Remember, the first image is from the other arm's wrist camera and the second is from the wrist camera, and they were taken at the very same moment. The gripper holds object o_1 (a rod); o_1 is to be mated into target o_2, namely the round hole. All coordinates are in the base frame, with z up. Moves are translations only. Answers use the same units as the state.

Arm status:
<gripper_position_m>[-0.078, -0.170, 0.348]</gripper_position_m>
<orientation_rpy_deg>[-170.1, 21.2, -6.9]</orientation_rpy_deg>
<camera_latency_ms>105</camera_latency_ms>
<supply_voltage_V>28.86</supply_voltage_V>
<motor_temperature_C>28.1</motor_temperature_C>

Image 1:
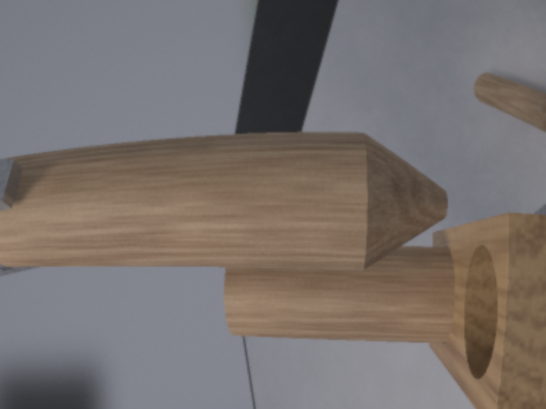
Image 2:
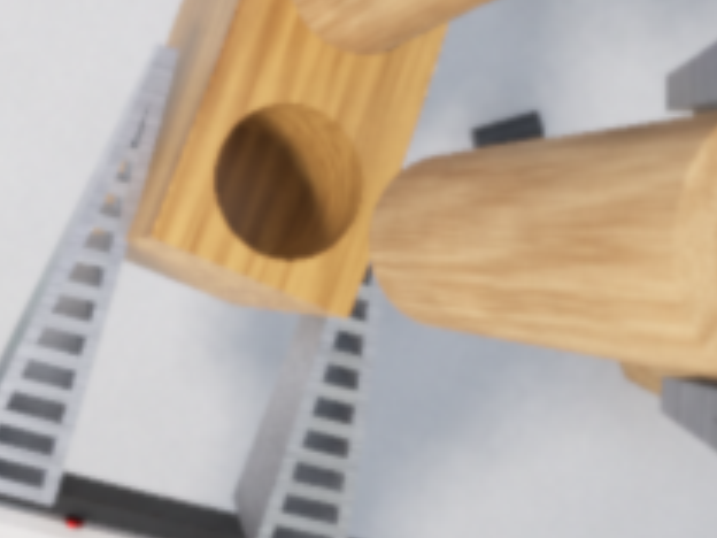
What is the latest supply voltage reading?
28.86 V
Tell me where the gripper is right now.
[-0.078, -0.170, 0.348]
